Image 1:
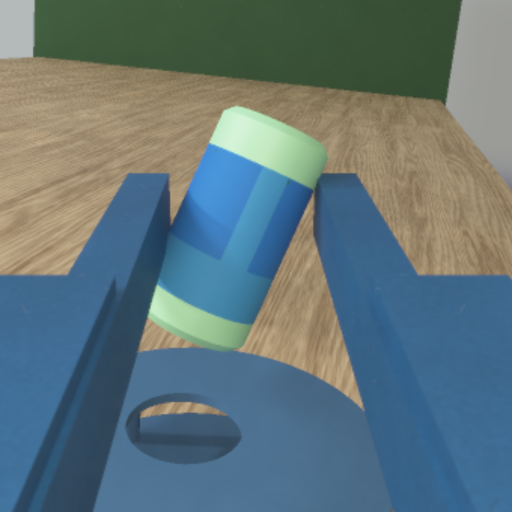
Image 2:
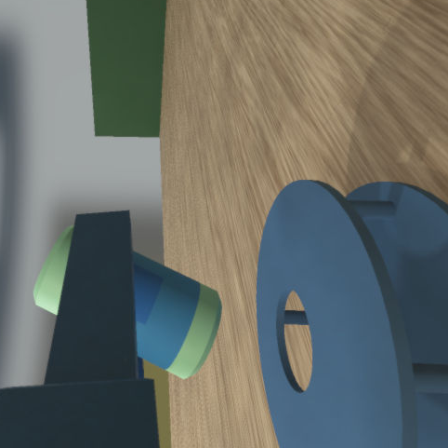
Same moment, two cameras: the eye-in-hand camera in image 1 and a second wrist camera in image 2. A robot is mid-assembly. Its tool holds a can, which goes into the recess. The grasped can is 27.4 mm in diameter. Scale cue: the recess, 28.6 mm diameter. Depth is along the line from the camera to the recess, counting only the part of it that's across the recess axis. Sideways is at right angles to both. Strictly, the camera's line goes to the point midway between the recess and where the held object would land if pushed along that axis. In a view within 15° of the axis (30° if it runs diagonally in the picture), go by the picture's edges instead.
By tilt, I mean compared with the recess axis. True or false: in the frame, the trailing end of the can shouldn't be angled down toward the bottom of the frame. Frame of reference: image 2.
False
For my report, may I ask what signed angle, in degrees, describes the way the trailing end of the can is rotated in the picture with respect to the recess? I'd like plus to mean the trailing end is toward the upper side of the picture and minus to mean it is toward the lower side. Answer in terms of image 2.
+23°
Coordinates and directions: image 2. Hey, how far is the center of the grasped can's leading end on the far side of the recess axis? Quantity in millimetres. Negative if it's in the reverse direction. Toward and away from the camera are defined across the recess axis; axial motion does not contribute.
+1.1
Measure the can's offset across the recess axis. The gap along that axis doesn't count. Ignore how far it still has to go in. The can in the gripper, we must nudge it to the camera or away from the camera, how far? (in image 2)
To the camera, 1.1 mm.
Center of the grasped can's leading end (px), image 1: (188, 327)
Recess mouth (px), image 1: (184, 425)
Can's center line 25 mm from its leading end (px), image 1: (231, 231)
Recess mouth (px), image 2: (292, 338)
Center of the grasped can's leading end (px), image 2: (204, 335)
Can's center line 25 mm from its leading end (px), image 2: (130, 299)
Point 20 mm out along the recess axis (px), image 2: (224, 335)
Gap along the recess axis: 25.7 mm
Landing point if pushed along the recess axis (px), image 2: (290, 339)
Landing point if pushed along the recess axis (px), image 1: (180, 423)
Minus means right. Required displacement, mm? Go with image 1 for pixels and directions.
-1.0 mm
